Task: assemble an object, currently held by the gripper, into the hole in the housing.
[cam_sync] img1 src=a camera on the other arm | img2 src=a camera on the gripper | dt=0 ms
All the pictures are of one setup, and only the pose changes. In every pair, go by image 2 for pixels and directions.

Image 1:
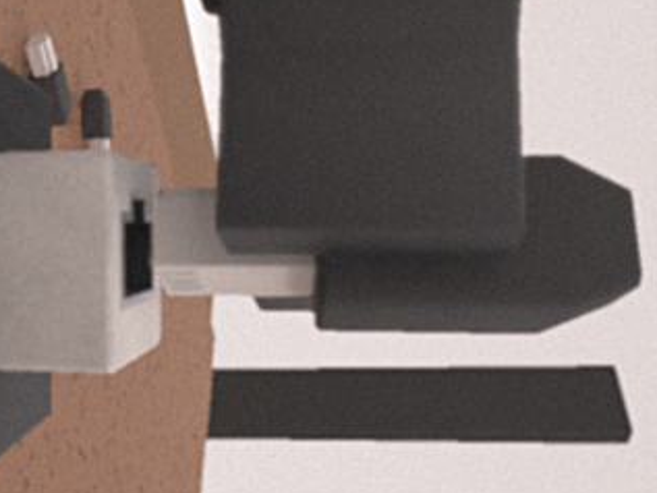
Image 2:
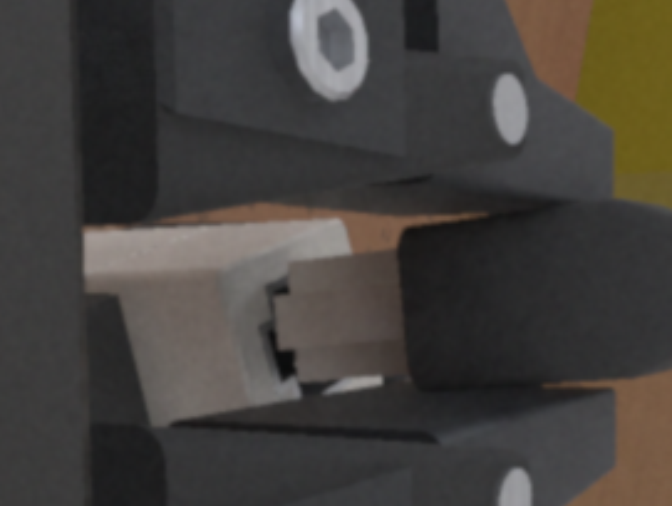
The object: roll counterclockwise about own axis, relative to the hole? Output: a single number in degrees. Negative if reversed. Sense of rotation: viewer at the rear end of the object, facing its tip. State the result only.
-18
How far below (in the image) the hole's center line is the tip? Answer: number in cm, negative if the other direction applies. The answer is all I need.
-0.2
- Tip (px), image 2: [314, 320]
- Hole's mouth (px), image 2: [310, 336]

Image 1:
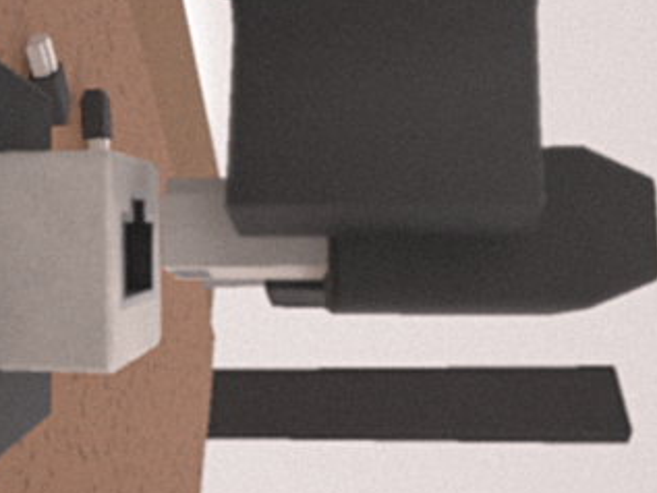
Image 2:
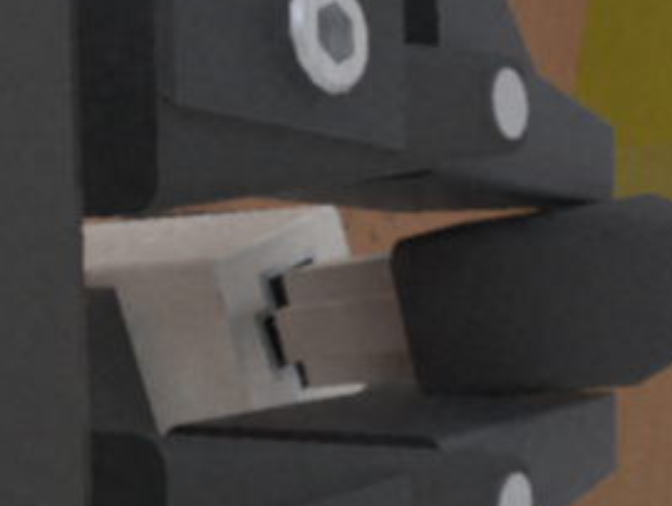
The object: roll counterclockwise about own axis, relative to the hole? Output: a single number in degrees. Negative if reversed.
-9
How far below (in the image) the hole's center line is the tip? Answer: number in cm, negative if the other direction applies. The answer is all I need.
0.0
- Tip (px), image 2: [317, 323]
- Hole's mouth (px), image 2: [306, 323]

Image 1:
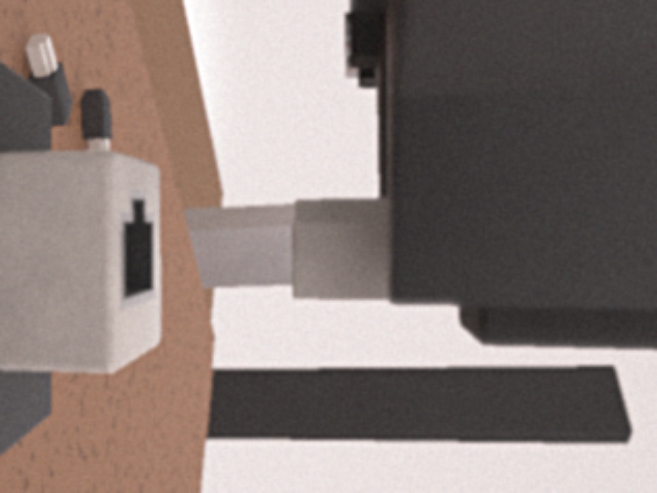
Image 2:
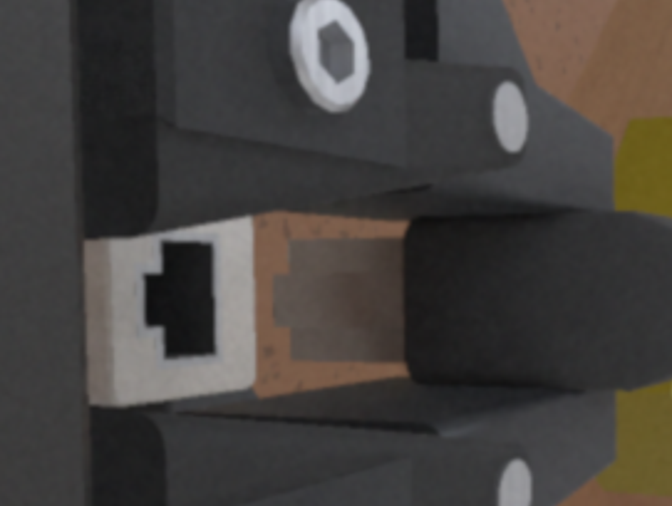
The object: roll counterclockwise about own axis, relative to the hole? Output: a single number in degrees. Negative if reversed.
0
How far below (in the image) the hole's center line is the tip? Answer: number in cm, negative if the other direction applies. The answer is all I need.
0.0
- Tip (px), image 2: [310, 299]
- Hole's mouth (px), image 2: [188, 299]

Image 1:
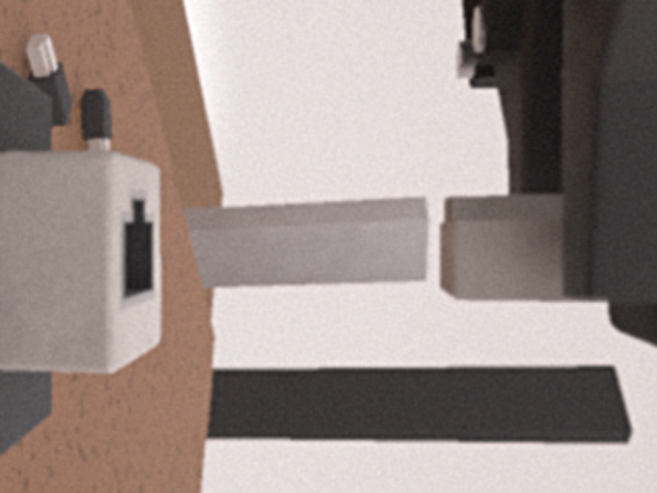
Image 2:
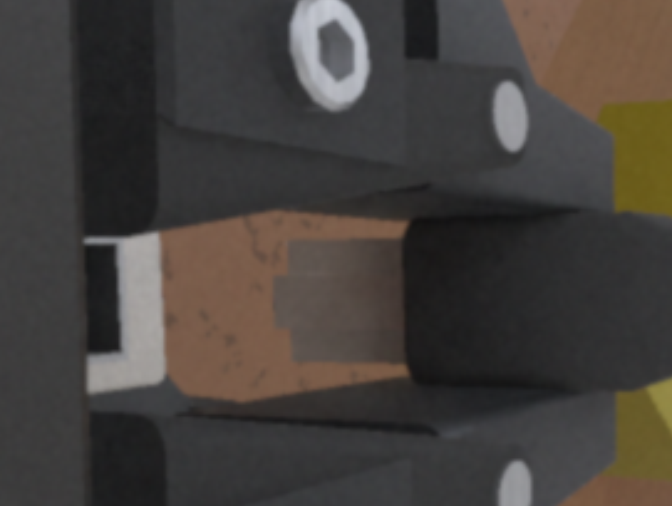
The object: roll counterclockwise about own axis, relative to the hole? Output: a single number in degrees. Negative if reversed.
0
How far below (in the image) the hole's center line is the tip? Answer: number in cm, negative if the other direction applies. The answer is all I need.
0.0
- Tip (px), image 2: [310, 299]
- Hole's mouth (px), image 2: [91, 299]

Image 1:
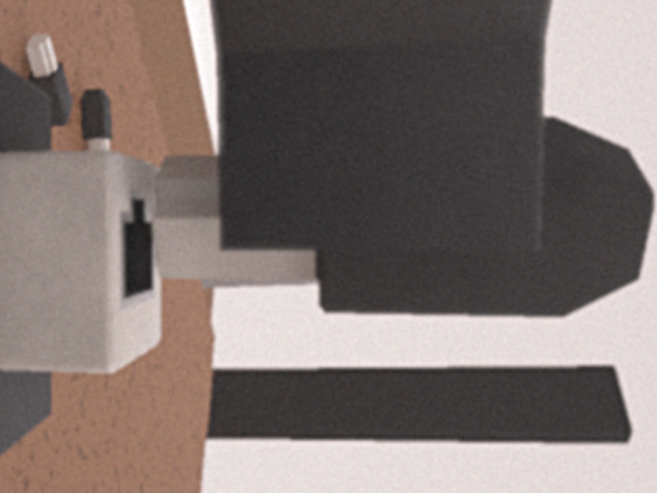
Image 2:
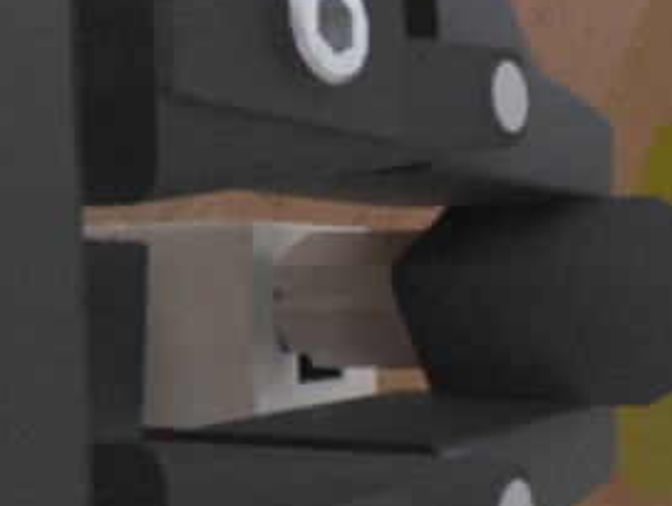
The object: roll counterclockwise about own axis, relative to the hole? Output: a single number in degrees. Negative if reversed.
31
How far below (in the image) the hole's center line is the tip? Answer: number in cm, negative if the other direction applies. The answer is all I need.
-0.2
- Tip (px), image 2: [310, 299]
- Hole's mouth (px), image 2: [319, 323]

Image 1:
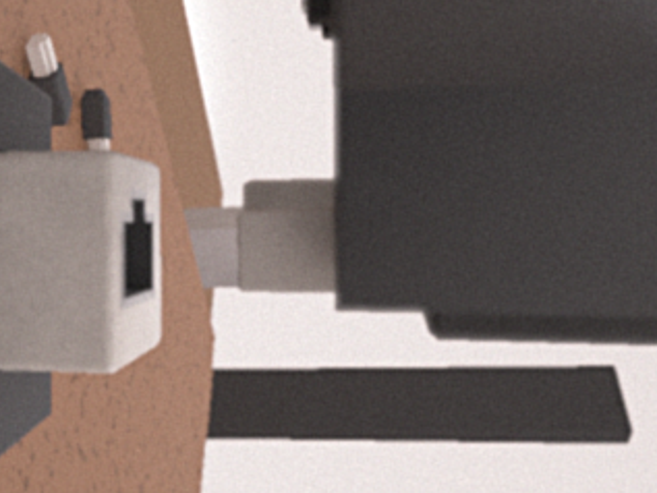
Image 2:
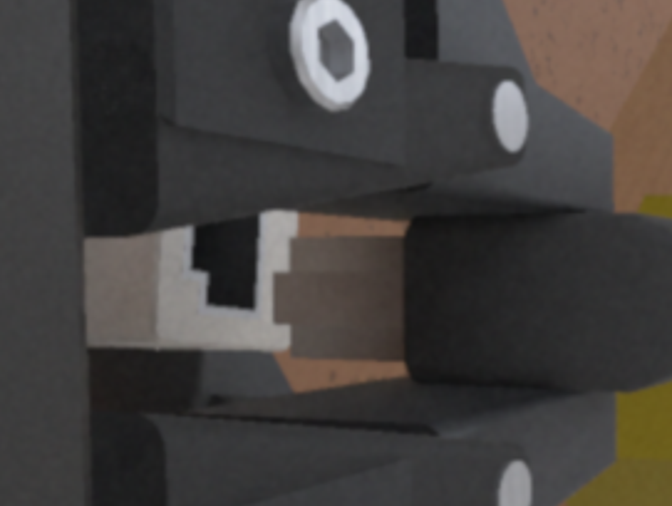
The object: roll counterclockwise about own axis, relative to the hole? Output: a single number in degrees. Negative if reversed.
6
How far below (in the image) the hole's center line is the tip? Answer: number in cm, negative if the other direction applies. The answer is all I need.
0.5
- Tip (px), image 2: [310, 297]
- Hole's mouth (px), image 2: [234, 250]
